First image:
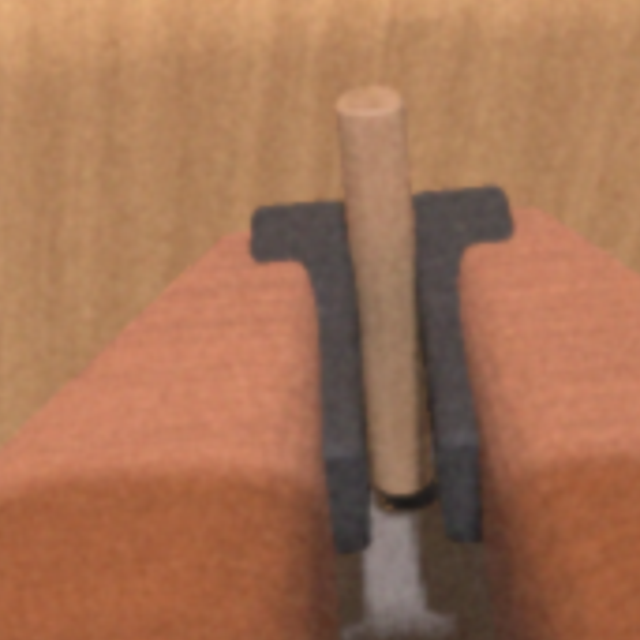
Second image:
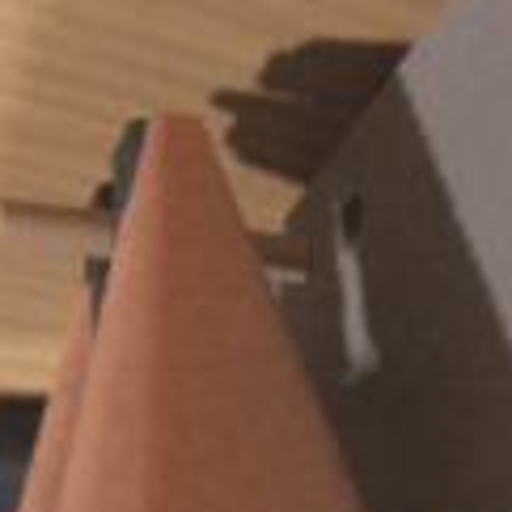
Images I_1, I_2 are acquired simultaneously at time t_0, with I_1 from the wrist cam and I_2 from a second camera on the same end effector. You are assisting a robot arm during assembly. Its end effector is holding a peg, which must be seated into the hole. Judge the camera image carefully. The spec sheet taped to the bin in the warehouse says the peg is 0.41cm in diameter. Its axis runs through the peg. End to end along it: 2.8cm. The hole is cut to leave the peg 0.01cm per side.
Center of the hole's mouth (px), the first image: [410, 490]
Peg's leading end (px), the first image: [403, 478]
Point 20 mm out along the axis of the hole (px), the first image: [390, 255]
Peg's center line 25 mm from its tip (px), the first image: [373, 150]
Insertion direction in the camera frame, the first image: [0.07, 0.82, 0.57]
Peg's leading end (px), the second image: [305, 259]
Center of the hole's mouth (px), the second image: [352, 218]
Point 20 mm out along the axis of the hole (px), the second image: [146, 189]
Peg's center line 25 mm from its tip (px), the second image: [33, 225]
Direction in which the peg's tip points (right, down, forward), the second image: [0.95, 0.13, 0.28]
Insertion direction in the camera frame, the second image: [0.95, 0.13, 0.28]
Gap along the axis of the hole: 0.5 cm
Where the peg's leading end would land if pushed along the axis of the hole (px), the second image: [355, 265]
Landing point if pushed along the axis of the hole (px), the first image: [407, 532]

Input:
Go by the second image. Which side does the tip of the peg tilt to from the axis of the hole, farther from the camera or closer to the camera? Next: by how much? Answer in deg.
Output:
0°

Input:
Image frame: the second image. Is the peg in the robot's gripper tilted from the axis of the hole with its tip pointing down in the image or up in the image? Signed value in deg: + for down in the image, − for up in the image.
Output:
0

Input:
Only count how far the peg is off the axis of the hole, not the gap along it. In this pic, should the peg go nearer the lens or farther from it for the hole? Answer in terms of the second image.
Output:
Farther

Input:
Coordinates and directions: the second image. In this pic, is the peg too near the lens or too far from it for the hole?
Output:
Too near
